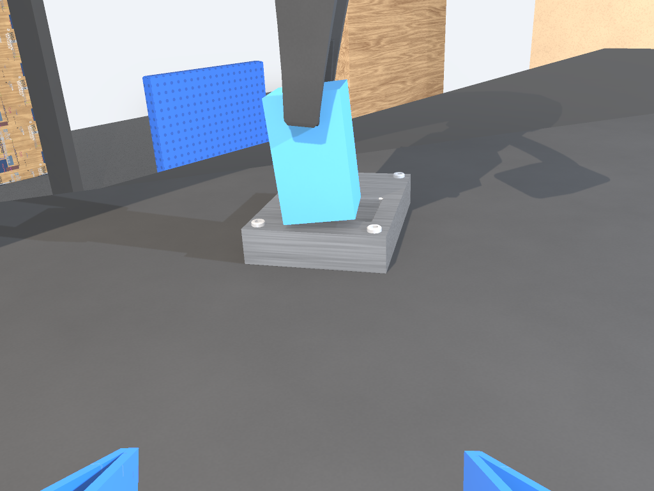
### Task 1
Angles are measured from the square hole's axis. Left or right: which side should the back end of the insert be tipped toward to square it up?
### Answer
Right
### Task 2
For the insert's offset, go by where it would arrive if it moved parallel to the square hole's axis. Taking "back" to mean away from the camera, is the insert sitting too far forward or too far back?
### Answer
too far forward
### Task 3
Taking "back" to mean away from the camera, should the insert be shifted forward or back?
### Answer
back
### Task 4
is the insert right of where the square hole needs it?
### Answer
no
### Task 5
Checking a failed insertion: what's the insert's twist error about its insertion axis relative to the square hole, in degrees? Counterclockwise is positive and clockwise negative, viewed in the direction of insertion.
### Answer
6°
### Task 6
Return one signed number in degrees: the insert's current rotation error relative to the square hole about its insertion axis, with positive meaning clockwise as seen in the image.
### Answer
-6
